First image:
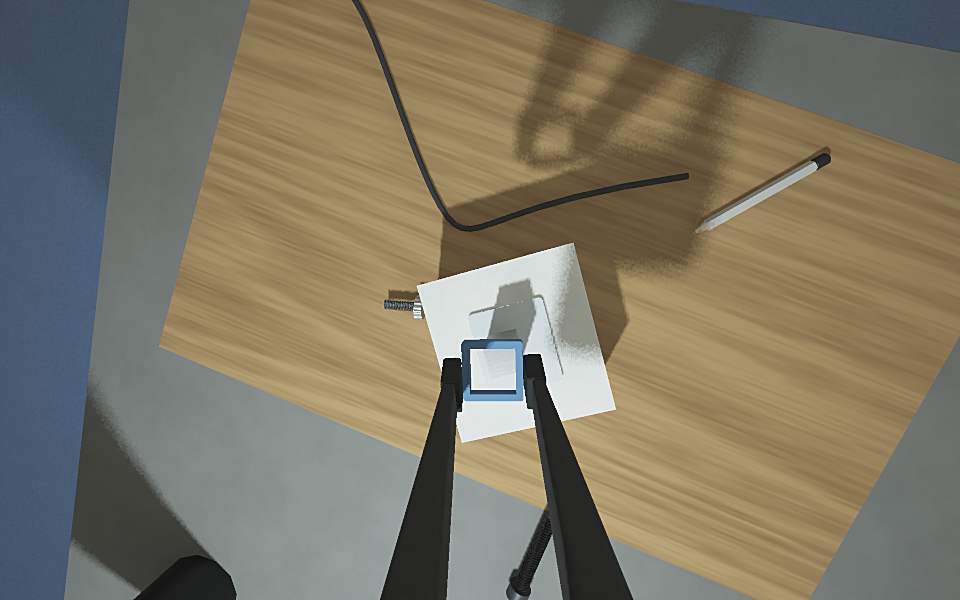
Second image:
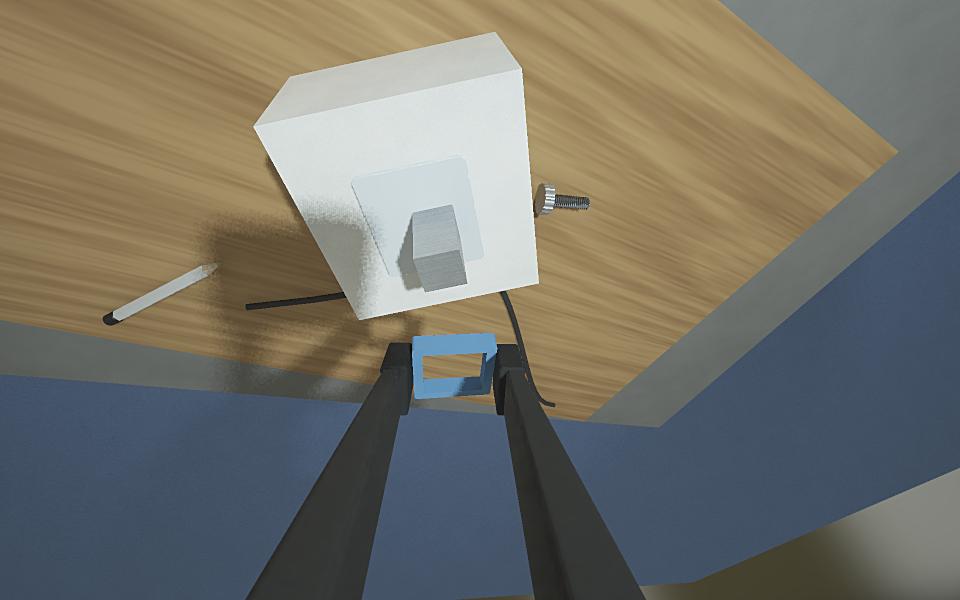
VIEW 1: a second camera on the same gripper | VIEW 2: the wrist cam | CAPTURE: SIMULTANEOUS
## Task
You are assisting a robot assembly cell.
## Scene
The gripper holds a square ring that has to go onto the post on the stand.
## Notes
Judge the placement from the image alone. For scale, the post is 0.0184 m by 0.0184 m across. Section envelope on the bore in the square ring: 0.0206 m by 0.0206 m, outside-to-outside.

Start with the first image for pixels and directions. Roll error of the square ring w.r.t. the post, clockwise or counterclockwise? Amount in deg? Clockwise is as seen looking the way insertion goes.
13.6° clockwise
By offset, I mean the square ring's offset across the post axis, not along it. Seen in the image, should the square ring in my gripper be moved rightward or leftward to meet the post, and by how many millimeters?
Rightward, 2.0 mm
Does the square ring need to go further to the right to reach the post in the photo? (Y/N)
Y
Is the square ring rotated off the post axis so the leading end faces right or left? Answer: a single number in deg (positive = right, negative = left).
0.0
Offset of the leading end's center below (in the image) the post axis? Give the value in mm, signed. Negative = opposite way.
-6.5
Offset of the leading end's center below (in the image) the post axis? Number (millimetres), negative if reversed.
-6.5
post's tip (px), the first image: [502, 359]
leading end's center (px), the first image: [493, 368]
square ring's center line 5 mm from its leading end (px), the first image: [492, 371]
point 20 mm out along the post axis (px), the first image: [500, 369]
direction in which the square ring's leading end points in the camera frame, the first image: [0.11, -0.11, 0.99]
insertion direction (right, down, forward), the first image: [0.11, -0.11, 0.99]
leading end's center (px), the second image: [452, 359]
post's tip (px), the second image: [441, 271]
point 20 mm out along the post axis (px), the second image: [444, 306]
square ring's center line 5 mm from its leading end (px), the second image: [453, 371]
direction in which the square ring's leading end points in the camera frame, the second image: [-0.12, -0.68, 0.72]
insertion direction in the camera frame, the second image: [-0.12, -0.68, 0.72]
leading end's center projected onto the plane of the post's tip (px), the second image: [445, 283]
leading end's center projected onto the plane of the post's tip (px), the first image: [499, 348]
